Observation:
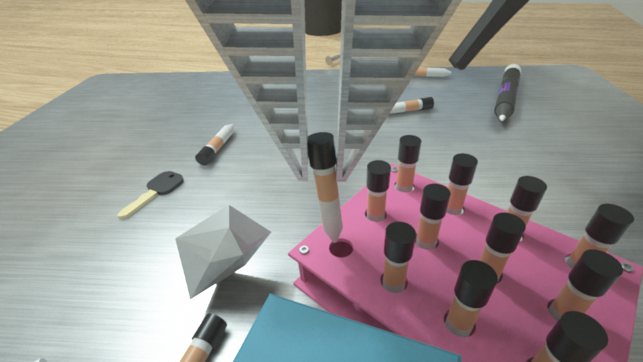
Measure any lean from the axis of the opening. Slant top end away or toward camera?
toward
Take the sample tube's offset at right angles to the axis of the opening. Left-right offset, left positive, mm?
2.8 mm
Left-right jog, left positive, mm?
-2.8 mm
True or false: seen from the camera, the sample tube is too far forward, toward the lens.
False
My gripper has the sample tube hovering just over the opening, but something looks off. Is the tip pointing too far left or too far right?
Too far right.
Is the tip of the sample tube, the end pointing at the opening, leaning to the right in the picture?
Yes
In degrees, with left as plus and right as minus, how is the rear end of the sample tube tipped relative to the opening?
+4°
